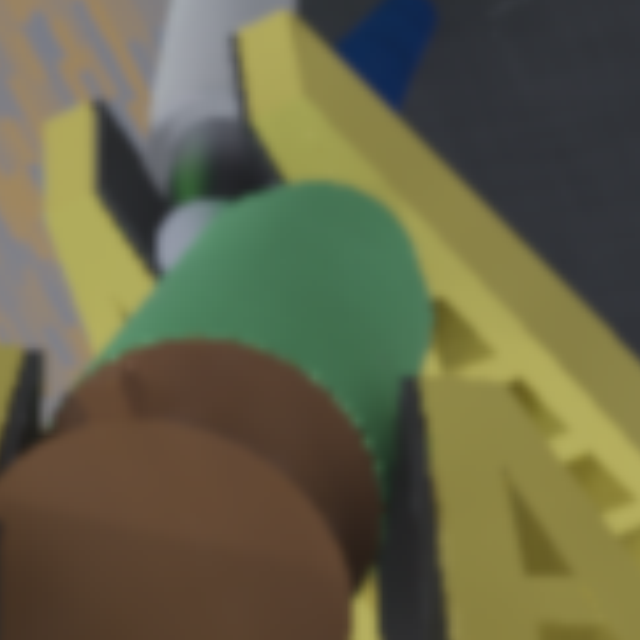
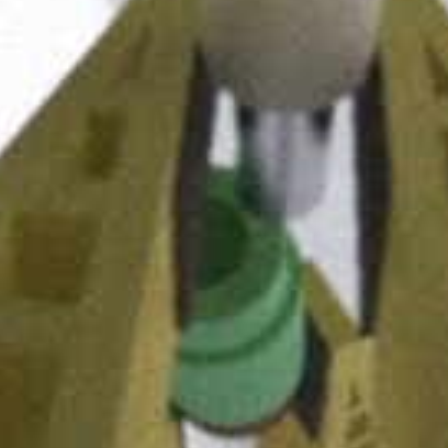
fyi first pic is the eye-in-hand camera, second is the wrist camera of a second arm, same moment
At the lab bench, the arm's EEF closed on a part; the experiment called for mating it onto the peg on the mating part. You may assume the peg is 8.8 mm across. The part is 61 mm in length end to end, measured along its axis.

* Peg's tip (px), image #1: (212, 249)
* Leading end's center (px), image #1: (319, 279)
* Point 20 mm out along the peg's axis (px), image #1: (201, 373)
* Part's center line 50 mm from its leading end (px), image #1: (196, 524)
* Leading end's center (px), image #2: (198, 240)
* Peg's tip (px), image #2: (279, 183)
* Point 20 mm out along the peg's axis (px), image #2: (273, 291)
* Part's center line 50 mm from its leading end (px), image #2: (229, 359)
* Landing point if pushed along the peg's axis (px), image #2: (197, 221)
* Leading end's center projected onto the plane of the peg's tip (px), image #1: (319, 261)
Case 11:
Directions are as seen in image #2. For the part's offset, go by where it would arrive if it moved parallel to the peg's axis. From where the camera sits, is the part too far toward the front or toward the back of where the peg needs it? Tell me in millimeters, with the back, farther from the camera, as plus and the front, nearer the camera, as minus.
-4.4 mm
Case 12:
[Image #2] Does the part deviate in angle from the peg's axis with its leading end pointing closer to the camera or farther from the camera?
Closer
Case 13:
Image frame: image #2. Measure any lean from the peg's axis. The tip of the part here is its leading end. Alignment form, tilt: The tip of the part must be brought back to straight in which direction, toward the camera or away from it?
The tip must be brought back 14° away from the camera.
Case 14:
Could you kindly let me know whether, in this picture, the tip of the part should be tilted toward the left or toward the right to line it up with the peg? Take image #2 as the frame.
The tip should be tilted toward the right.
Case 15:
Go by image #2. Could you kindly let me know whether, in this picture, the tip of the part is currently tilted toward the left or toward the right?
The tip is tilted toward the left.
